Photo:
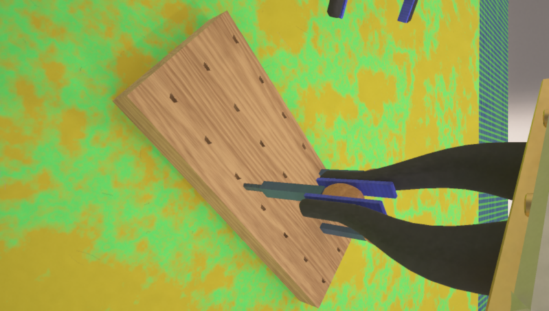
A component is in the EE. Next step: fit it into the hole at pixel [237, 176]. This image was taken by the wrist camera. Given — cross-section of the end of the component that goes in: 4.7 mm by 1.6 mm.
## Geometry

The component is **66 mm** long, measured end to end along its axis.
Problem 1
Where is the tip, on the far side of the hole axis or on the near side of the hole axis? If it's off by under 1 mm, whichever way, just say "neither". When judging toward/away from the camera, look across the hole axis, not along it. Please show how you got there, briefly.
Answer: Tip at (245, 187), hole at (237, 176)
Gap along the axis ≈ 20.5 mm
Pushed straight in, it lands at (221, 184)
Its miss has a component of 15.1 px to the near side
Scale that way ≈ 1.44 px/mm
Offset = 15.1 / 1.44 = 10.5 mm
So: Near side
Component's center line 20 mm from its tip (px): (273, 189)
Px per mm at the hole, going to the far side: 1.4
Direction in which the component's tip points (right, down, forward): [-0.71, 0.00, 0.70]
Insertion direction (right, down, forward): [-0.70, 0.01, 0.72]
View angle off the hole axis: 38°
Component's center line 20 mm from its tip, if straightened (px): (272, 189)
